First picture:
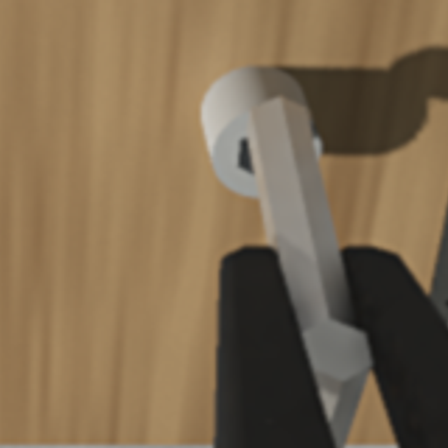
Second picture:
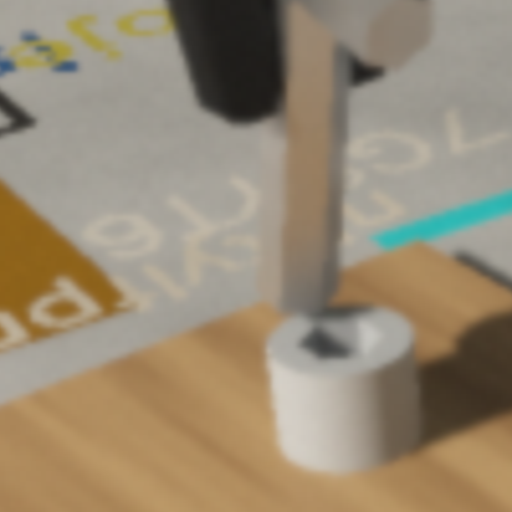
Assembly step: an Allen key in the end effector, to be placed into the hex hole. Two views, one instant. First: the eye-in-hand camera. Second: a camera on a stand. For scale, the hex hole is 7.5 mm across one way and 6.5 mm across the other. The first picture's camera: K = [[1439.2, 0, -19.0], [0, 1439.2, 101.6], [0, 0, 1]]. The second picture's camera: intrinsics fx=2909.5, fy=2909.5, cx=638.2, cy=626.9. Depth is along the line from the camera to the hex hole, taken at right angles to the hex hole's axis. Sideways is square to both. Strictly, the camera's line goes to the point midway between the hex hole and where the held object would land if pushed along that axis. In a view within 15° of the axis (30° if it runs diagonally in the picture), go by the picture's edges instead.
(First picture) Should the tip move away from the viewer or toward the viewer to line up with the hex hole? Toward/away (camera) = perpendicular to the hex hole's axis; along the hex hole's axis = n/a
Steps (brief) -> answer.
The first picture: tip at (275, 116), hex hole at (266, 153)
The second picture: tip at (297, 294), hex hole at (340, 339)
Let g be the gap along the axis, d the offset away from the first picture's camera, and s the offset to the right in the first picture
s ≈ 2.3 mm
In the first picture it looks -3.8 mm out along the axis: 0.57 g + 0.82 d - 0.01 s = -3.8
In the second picture it looks 4.3 mm out along the axis: 0.88 g - 0.3 d + 0.38 s = 4.3
Solving: g = 1.9 mm, d = -5.9 mm
So: away
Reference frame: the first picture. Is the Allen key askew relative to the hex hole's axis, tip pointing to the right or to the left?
right
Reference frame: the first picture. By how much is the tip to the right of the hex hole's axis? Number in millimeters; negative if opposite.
2.3
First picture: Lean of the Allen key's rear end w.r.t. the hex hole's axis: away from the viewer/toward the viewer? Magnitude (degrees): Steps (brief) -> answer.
If it were straight, the Allen key would be seen about 34° from end-on
It's seen about 47° from end-on
Its rear end leans 47 - 34 = 13° away from the viewer, so its tip points toward the viewer
So: away, 13 deg
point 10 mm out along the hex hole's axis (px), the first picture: (281, 202)
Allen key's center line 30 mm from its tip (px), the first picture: (320, 330)
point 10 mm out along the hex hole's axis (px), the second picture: (328, 237)
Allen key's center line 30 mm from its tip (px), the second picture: (309, 6)
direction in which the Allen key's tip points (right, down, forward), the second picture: [-0.11, 0.70, 0.71]
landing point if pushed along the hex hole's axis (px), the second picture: (300, 313)
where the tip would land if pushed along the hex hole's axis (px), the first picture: (272, 107)
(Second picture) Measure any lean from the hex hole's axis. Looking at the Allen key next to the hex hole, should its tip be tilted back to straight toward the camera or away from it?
Its tip should be tilted back toward the camera.
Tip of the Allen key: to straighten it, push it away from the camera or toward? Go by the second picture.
Toward
